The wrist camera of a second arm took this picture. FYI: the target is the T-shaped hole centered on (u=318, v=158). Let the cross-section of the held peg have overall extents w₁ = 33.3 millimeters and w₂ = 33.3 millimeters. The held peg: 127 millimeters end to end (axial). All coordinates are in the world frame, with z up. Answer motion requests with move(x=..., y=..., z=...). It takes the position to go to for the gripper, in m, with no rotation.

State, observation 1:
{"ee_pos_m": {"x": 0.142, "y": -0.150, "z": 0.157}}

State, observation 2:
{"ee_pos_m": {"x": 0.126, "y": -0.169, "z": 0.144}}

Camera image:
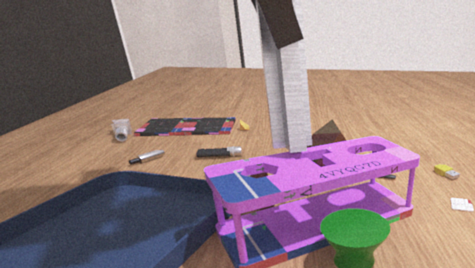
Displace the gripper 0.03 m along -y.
move(x=0.126, y=-0.199, z=0.144)

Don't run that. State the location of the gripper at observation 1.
{"x": 0.142, "y": -0.150, "z": 0.157}
